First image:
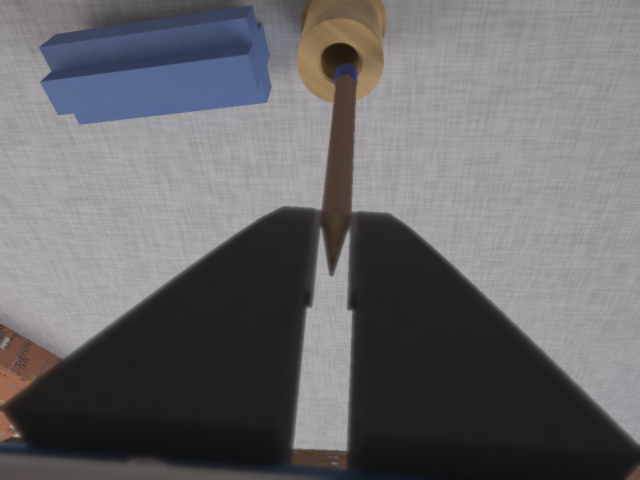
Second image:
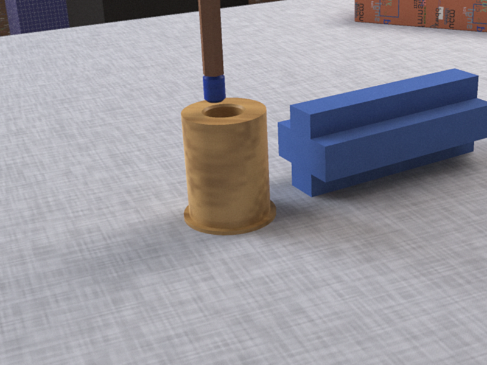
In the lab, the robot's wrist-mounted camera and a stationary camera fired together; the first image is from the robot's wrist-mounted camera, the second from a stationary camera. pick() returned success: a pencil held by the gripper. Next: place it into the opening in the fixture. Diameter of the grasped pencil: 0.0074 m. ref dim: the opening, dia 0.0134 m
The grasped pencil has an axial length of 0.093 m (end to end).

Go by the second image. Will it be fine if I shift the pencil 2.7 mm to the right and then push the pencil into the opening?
Yes. It's already straight, so go ahead.
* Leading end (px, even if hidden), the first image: (346, 72)
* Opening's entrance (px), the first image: (340, 63)
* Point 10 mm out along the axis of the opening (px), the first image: (339, 76)
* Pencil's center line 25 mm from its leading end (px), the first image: (343, 108)
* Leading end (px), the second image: (215, 100)
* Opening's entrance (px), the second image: (223, 110)
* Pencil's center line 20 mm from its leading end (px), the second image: (211, 42)
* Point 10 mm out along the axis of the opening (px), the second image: (221, 81)
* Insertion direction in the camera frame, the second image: [0.05, 0.92, 0.40]
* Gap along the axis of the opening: 3.4 mm
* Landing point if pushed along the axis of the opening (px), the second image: (215, 110)
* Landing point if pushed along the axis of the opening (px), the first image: (346, 68)
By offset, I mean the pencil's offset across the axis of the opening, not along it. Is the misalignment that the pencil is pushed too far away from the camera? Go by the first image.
Yes
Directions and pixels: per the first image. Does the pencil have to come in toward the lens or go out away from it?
in
